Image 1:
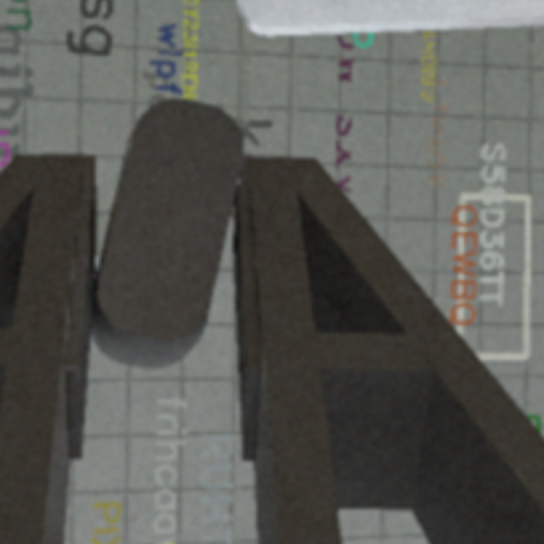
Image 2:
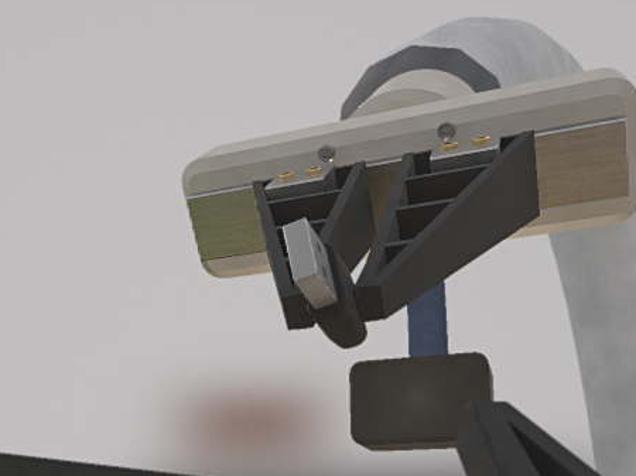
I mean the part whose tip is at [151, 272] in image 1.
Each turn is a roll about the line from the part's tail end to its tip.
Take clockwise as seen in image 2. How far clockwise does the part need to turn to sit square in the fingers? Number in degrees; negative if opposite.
12
